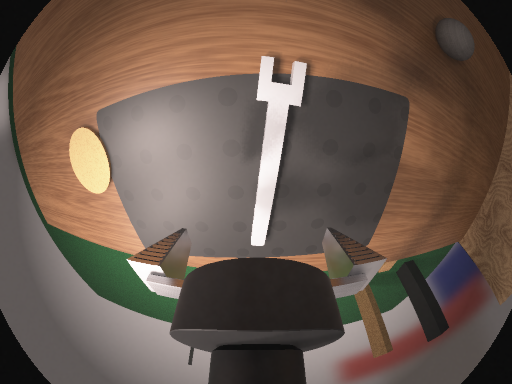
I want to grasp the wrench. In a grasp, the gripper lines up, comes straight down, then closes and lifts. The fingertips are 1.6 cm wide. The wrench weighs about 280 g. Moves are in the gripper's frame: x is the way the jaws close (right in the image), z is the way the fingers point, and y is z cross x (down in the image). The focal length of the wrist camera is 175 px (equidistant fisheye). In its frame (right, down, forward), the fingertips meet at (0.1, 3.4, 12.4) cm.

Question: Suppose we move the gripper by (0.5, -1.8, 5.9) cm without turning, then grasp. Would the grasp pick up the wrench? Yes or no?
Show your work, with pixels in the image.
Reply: Open fingertips: (208, 180) and (313, 180)
Their height above the table: 0.6 cm
Way in: clear.
The fingers overlap it by 0.4 cm from their tips.
Width at the pads: 1.8 cm
Once gripped, the pads press on it head-on.
Weight: about 280 g
Center of mass: (270, 159), 2.0 cm horizontally from the middle of where it's gripped
The pads can hold that.
Answer: Yes

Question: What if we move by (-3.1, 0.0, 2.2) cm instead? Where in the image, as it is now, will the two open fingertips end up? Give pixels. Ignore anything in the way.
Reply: (166, 217) and (282, 219)

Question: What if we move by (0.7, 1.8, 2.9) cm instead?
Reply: (209, 228) and (317, 227)

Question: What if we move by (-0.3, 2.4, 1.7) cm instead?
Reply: (197, 242) and (309, 242)

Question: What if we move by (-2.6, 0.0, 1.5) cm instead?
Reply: (166, 222) and (288, 224)
